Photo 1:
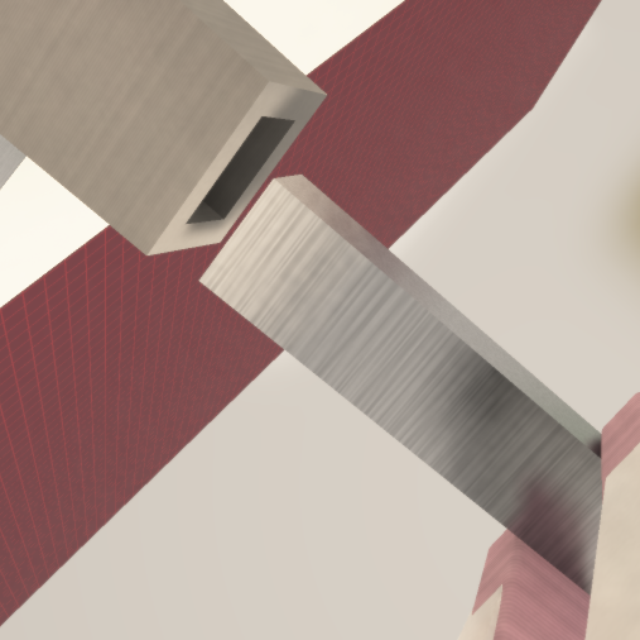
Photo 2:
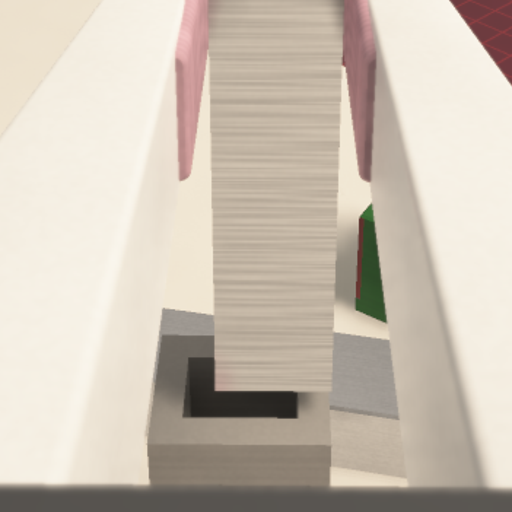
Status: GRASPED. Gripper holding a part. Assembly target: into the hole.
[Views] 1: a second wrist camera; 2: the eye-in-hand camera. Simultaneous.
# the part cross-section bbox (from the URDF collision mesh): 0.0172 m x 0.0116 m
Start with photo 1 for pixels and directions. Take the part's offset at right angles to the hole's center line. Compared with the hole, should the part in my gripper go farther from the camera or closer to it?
It should go closer to the camera.

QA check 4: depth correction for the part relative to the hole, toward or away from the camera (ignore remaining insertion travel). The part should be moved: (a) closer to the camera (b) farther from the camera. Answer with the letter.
a

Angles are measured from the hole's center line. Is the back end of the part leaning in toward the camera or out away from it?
away

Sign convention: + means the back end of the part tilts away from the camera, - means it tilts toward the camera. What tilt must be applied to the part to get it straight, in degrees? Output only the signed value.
-2.9
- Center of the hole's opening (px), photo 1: (241,171)
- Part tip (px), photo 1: (251,226)
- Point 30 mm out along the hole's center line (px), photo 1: (418,324)
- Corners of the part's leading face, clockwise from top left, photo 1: (273,178), (301,174), (232,268), (198,280)
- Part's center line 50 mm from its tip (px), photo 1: (532,460)
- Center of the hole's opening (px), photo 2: (241,386)
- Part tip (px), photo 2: (273,362)
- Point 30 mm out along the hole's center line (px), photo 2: (239,231)
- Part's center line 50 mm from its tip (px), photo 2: (275,71)
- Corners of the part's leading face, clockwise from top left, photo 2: (219,335), (328,336), (331,391), (215,390)
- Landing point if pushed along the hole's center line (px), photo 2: (273,386)
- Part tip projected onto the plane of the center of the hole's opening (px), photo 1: (221,200)
